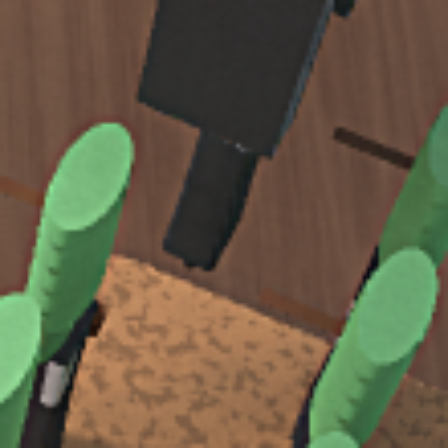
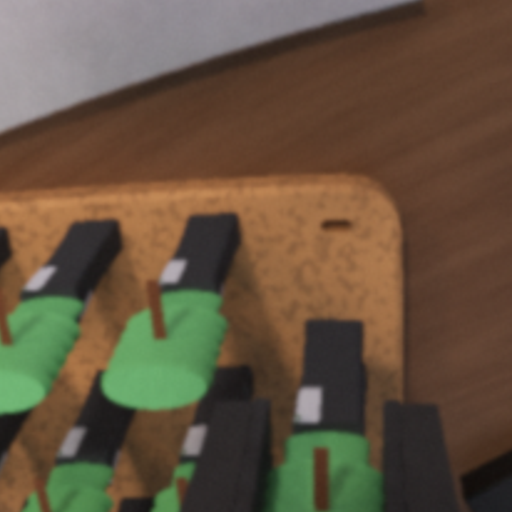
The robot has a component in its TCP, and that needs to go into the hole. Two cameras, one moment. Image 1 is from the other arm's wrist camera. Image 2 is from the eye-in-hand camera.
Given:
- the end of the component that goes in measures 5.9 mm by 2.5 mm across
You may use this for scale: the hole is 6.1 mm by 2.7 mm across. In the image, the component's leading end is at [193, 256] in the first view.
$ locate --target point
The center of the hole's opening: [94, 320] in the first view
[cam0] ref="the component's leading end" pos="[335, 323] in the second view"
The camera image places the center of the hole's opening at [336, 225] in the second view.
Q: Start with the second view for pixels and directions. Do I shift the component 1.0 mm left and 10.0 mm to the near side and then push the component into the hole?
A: Not yet. Roll the component 2 degrees counterclockwise, as seen from its back end. Then make that move, and guide it straight in.
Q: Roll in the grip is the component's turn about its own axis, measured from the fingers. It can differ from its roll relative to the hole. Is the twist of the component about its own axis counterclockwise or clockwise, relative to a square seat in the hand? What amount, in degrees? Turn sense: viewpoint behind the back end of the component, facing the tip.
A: 0 degrees
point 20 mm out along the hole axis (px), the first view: [116, 236]
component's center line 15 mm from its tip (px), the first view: [217, 185]
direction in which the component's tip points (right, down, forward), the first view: [-0.07, 0.52, 0.85]
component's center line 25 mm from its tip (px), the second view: [330, 394]
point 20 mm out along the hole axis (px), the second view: [333, 265]
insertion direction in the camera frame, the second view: [0.01, -0.52, 0.85]
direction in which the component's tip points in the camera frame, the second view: [0.01, -0.52, 0.85]
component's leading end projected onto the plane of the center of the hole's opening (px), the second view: [338, 273]
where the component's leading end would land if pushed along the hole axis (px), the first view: [162, 349]
